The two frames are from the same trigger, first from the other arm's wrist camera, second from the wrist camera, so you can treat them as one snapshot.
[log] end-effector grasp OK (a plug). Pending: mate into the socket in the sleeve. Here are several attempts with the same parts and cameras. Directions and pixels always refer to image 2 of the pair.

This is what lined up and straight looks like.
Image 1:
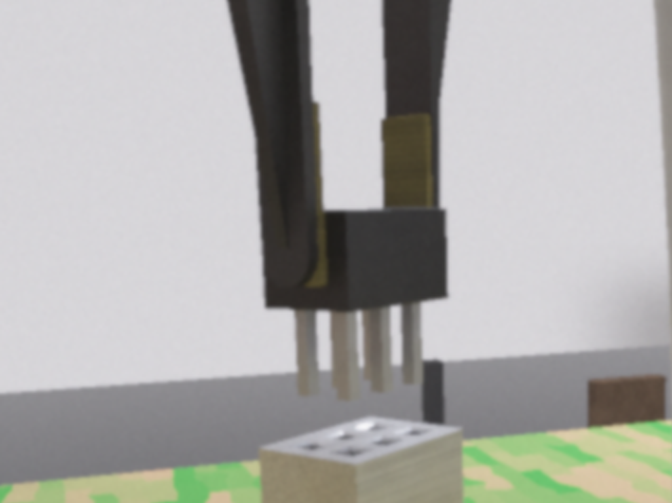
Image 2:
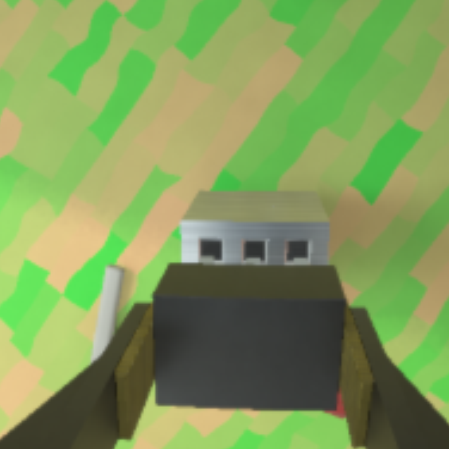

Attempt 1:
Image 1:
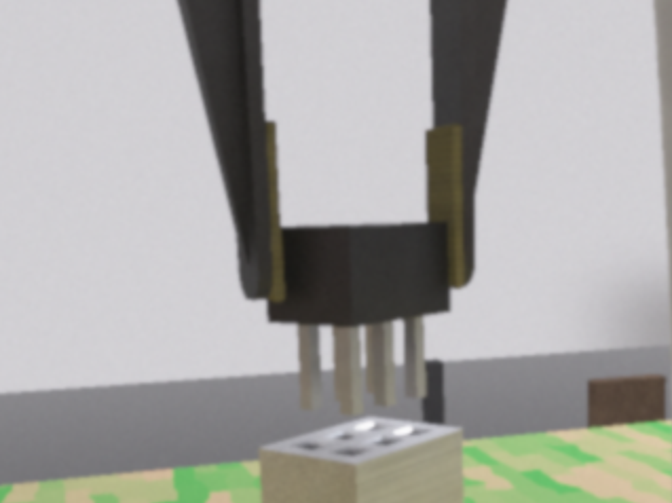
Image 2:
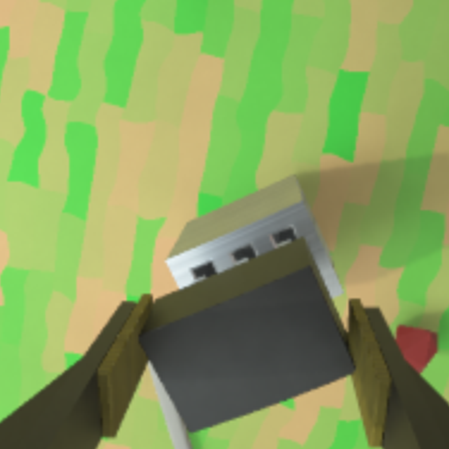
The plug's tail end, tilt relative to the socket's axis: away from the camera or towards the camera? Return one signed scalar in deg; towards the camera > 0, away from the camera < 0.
0.0
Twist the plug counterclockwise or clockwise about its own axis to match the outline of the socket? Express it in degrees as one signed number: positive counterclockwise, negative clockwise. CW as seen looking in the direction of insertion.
0.0
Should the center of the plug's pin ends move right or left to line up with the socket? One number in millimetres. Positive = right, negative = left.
0.3
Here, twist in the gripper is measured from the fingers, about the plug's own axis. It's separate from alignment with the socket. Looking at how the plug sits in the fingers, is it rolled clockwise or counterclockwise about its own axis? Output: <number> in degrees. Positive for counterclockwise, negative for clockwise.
25.4
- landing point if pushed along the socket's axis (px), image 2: (253, 275)
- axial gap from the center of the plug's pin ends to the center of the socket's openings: 8.6 mm

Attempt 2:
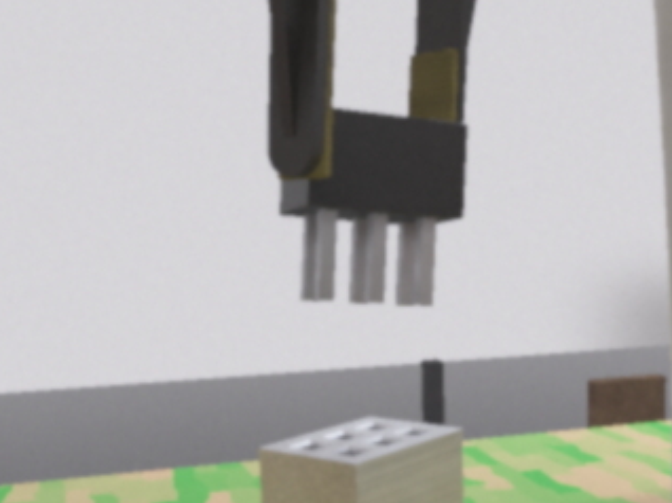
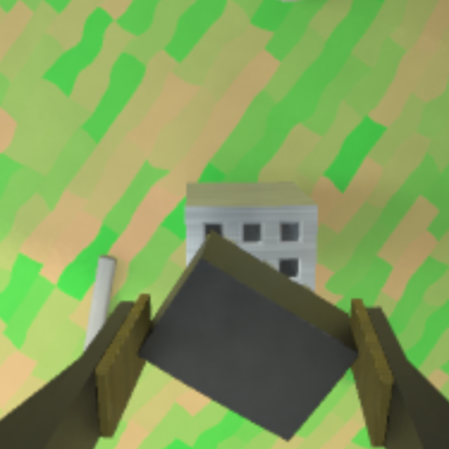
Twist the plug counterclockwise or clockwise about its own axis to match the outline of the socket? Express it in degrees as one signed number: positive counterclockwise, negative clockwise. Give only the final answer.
32.0
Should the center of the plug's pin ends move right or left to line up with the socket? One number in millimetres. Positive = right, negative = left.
2.8
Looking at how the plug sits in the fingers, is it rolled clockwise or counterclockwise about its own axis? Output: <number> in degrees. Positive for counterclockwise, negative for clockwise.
-32.0
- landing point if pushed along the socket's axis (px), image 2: (242, 252)
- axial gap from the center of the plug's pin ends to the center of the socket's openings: 31.7 mm

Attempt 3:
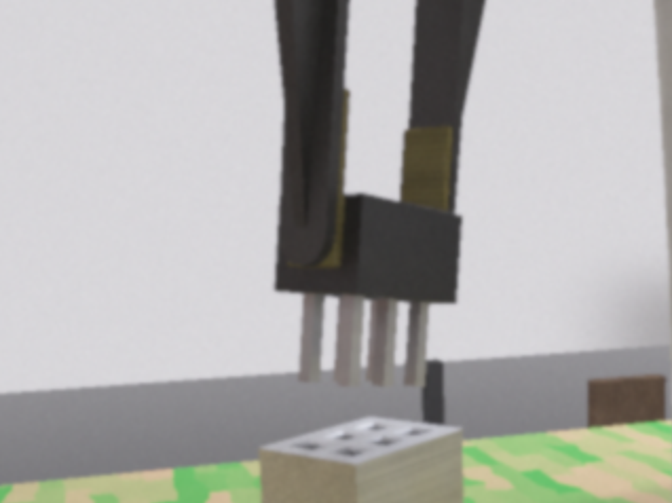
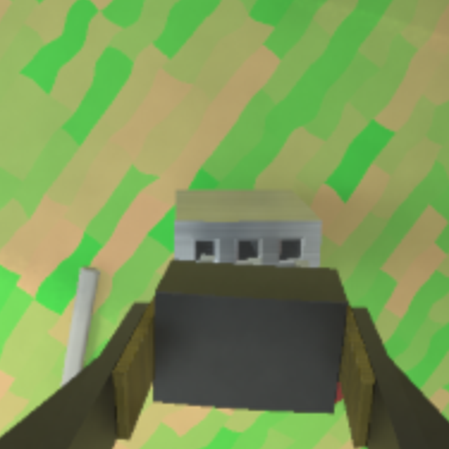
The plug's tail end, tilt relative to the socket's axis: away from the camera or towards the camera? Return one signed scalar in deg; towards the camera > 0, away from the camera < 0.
3.0
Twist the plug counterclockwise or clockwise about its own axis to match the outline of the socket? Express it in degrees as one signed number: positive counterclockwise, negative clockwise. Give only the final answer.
1.4
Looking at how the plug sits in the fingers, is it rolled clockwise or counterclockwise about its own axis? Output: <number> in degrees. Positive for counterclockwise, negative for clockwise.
-2.3
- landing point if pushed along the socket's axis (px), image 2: (247, 270)
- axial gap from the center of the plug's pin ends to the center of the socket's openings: 13.0 mm

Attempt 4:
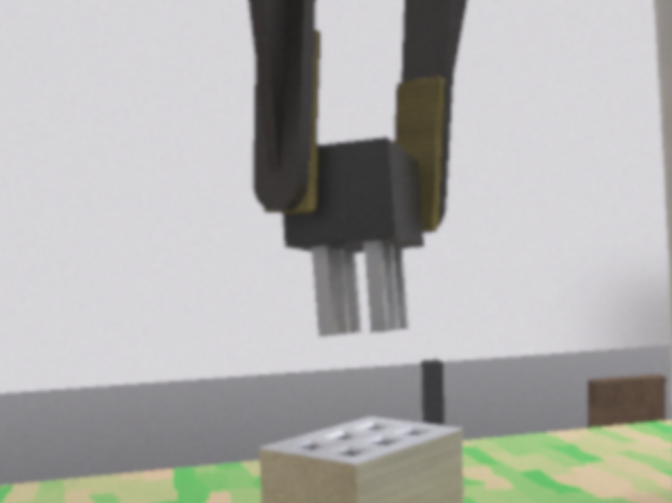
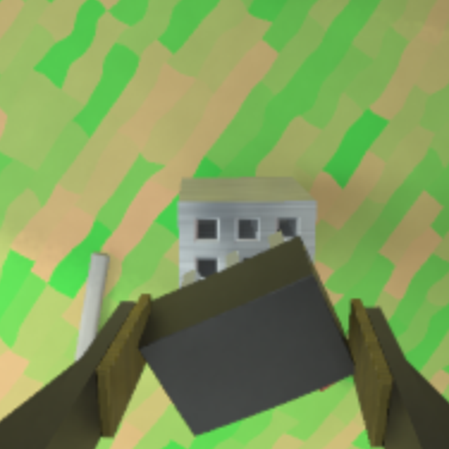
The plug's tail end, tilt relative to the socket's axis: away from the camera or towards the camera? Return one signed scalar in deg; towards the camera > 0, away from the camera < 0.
-4.7
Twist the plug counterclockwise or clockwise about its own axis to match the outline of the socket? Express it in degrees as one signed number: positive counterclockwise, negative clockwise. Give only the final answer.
-26.2
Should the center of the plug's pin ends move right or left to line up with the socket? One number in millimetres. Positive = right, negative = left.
3.0
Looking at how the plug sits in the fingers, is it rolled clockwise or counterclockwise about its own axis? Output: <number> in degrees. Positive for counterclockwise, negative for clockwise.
25.6
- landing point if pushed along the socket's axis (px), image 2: (237, 251)
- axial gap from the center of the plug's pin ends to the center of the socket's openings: 24.7 mm
